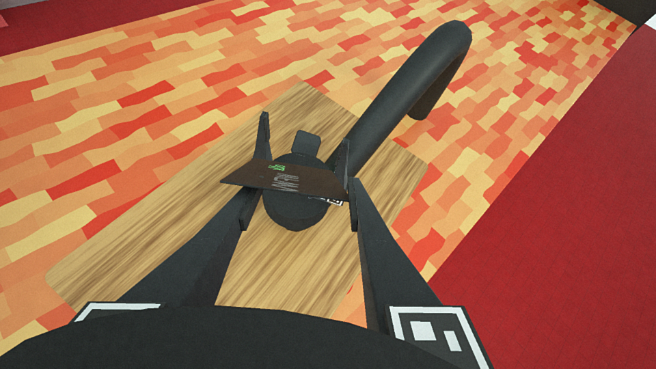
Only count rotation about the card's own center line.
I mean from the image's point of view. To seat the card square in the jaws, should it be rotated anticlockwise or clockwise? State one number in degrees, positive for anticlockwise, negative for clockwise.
10

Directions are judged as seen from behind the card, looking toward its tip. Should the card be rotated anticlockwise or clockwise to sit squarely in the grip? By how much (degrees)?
Anticlockwise, 10°

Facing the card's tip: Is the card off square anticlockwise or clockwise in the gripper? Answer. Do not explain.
Anticlockwise

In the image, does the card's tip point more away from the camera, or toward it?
Away
